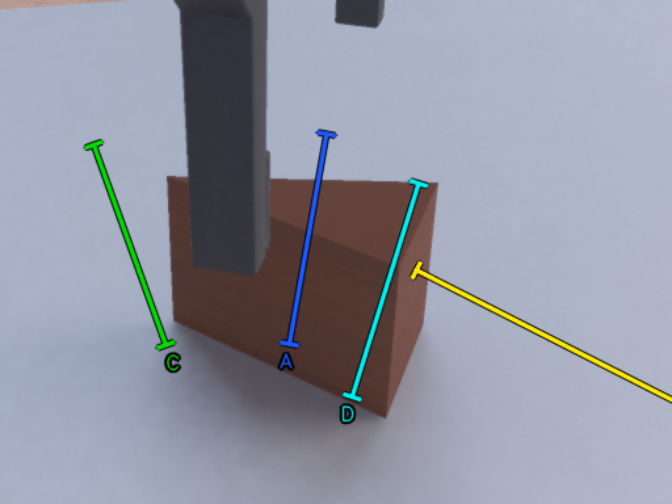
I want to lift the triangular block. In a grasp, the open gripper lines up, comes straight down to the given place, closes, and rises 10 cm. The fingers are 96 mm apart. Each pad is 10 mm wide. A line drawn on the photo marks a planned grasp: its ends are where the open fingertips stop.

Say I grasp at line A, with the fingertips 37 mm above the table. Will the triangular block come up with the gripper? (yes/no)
yes
